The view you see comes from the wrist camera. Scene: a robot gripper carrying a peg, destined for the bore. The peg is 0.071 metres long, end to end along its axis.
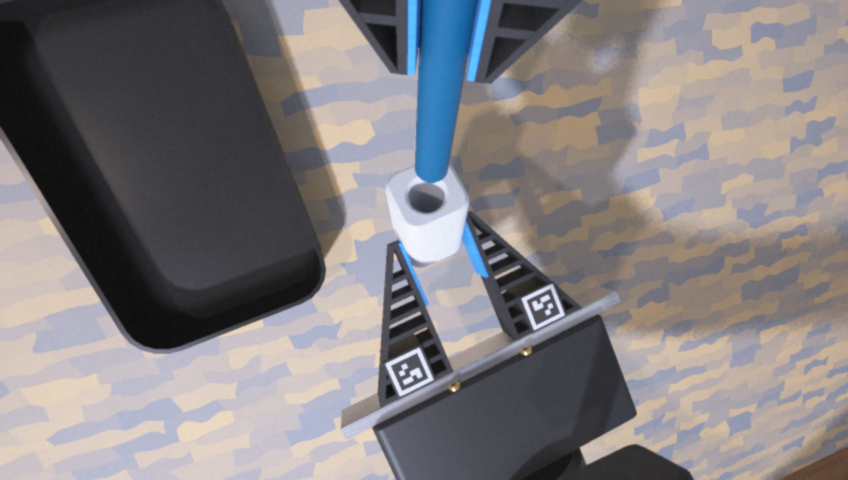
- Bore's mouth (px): (426, 194)
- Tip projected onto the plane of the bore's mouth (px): (431, 184)
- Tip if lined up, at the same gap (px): (426, 179)
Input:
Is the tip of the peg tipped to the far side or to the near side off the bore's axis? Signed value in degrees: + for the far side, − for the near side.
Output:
-1
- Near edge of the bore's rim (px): (426, 211)
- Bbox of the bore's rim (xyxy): [407, 178, 445, 211]
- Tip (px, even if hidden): (431, 169)
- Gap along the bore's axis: 11 mm
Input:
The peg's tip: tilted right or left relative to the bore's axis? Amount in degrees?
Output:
Left, 3 degrees
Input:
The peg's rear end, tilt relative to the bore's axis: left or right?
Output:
Right
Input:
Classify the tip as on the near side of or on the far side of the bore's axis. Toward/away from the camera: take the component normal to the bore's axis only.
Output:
Far side
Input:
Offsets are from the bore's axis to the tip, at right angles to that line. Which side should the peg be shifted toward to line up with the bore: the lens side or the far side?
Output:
the lens side
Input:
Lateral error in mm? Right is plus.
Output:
2 mm
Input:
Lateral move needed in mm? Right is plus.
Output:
-2 mm
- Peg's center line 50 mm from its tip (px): (443, 55)
